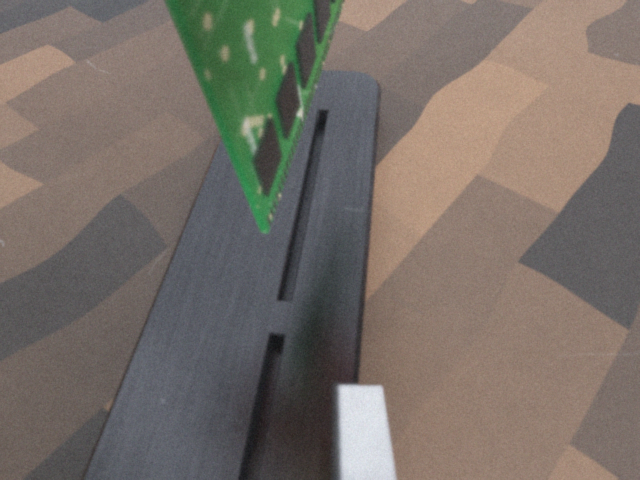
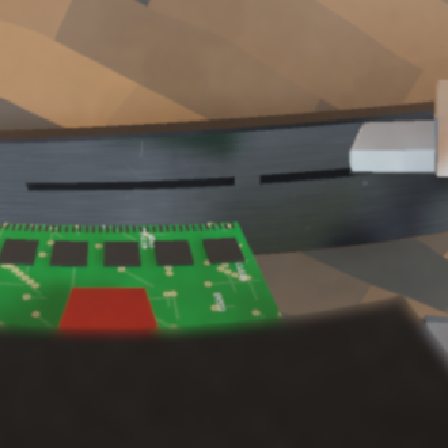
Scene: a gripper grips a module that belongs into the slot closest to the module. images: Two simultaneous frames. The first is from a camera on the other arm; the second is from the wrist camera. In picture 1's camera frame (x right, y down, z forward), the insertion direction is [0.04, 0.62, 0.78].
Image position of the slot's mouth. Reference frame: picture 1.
[307, 187]
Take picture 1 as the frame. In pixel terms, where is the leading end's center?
[311, 93]
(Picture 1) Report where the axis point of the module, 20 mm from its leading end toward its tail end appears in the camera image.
[302, 22]
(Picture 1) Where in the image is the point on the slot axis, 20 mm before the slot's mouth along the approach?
[302, 135]
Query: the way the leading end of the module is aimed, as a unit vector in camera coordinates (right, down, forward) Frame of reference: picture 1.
[0.08, 0.44, 0.89]
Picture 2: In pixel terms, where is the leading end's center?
[109, 227]
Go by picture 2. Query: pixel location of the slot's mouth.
[125, 186]
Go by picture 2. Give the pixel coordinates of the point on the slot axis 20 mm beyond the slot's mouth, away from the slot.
[114, 213]
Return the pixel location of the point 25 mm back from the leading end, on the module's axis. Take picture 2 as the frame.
[109, 278]
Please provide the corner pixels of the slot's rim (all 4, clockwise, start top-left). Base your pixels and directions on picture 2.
[25, 183], [233, 177], [234, 185], [27, 190]
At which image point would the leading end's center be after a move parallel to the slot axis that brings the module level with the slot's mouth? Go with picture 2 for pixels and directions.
[129, 177]
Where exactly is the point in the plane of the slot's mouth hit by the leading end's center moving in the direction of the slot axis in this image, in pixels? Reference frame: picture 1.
[318, 193]
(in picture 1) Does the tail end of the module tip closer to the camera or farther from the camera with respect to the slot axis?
Closer
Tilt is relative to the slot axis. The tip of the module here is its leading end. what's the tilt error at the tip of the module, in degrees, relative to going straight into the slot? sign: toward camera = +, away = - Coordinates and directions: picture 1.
-12°
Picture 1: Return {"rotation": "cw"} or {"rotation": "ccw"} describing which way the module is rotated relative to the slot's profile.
{"rotation": "cw"}
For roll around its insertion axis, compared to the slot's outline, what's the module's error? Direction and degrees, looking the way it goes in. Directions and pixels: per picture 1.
Clockwise 7°
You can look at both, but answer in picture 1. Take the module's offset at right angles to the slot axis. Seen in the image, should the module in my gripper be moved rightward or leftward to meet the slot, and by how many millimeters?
Leftward, 3.2 mm
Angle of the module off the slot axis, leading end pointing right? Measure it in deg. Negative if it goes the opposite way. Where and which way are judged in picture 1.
3
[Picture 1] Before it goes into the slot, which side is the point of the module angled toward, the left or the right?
It's angled toward the right.
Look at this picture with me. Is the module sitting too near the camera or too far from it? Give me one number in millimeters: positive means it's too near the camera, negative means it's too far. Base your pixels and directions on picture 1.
+2.6 mm
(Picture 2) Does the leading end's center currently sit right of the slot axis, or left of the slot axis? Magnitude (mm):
Right, 0.2 mm
